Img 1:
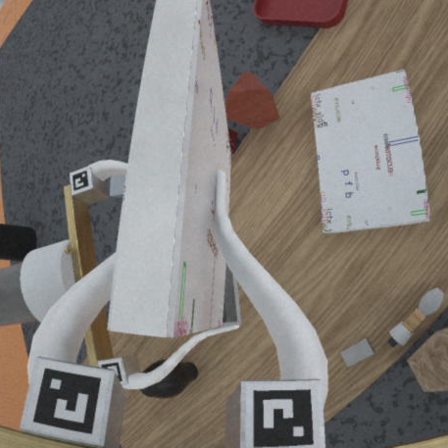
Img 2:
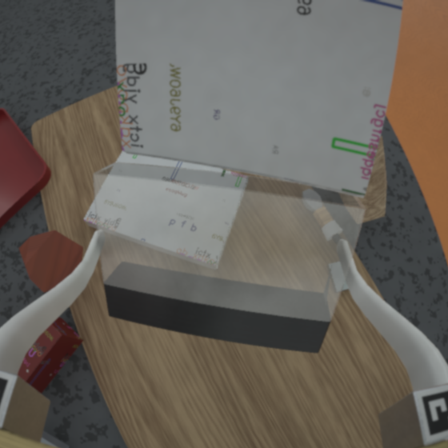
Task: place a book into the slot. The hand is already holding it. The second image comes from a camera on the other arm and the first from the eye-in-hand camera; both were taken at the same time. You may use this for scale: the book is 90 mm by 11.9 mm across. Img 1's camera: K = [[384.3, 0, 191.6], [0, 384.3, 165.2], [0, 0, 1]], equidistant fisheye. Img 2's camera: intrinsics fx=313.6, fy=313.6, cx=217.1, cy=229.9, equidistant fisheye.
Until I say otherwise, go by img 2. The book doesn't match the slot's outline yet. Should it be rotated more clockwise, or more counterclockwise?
It should be rotated more counterclockwise.

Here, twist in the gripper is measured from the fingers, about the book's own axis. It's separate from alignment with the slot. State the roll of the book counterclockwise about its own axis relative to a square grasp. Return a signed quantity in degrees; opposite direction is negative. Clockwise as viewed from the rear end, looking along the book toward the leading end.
0

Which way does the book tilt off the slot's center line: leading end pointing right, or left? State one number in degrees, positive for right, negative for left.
1

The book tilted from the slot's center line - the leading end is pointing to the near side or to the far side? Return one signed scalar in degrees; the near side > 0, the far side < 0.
-10

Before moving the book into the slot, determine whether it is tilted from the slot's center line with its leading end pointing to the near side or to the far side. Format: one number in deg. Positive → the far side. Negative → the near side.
10
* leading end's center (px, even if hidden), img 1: (216, 237)
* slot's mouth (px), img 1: (212, 233)
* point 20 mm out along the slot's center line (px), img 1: (215, 224)
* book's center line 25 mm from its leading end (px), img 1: (211, 225)
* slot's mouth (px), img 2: (226, 180)
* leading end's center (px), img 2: (237, 165)
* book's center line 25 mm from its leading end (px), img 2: (242, 96)
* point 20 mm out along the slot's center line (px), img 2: (231, 125)
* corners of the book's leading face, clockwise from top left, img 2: (125, 153), (138, 145), (360, 185), (362, 197)
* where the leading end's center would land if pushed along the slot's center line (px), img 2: (236, 180)
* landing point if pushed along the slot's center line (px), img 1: (215, 239)

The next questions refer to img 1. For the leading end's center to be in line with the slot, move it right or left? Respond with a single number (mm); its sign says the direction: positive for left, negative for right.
1
